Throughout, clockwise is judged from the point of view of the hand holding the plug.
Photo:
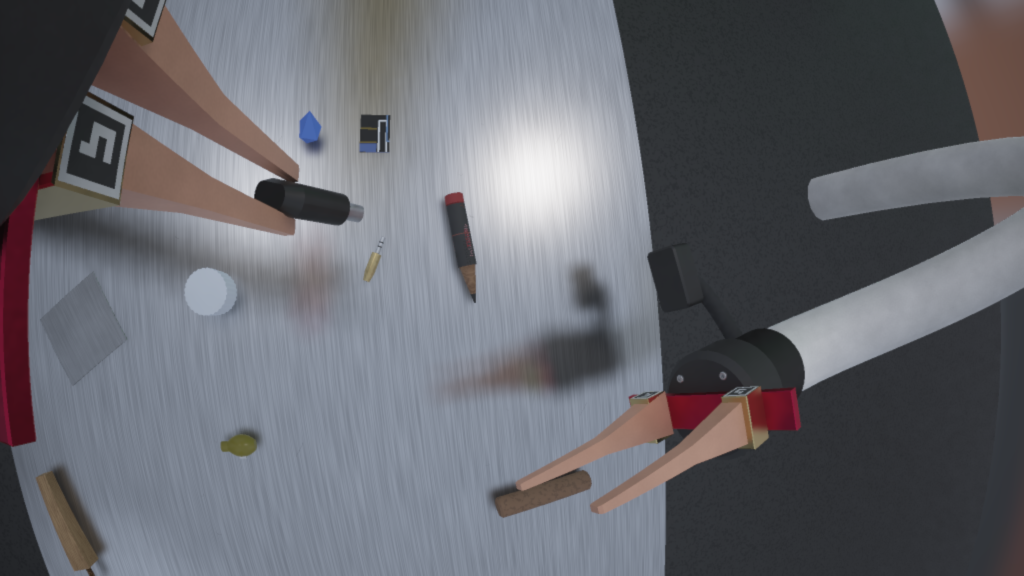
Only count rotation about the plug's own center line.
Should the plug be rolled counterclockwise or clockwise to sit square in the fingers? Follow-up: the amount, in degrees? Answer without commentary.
18° counterclockwise
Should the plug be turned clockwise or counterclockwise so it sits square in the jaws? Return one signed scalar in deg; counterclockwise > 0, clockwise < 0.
18
